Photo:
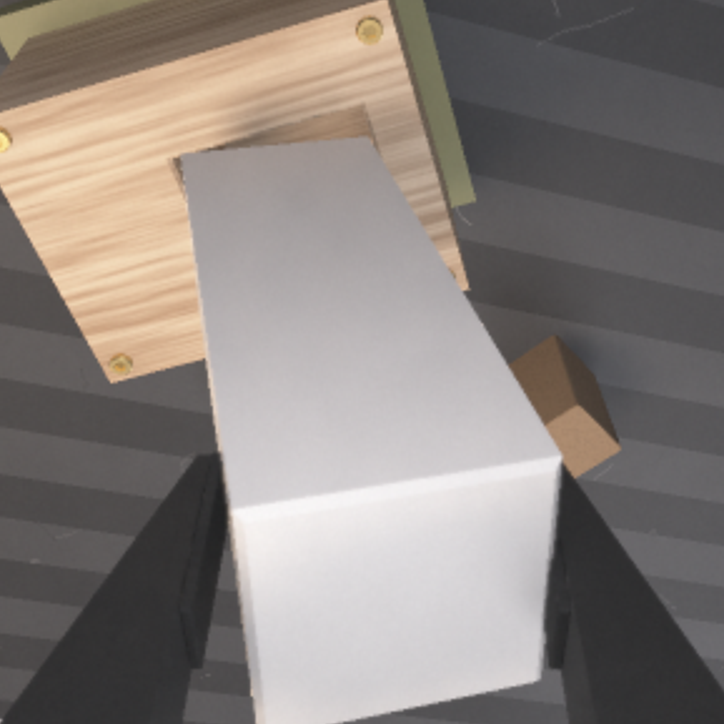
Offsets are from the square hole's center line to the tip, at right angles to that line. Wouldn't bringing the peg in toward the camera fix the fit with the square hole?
No
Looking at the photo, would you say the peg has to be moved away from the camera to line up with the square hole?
Yes
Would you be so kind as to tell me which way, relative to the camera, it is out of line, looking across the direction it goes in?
Toward the camera
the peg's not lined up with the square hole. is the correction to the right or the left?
to the right
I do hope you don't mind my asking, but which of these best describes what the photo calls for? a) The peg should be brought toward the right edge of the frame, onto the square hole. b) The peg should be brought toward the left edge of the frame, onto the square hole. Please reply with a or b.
a
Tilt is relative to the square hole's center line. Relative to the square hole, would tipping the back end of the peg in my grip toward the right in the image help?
No
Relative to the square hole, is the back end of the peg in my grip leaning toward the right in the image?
Yes
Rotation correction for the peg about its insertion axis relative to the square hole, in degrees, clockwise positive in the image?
-16
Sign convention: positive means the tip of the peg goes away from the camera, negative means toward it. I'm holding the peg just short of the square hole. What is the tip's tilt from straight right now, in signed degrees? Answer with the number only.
5
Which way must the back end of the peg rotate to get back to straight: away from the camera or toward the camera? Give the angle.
Away from the camera, 5°
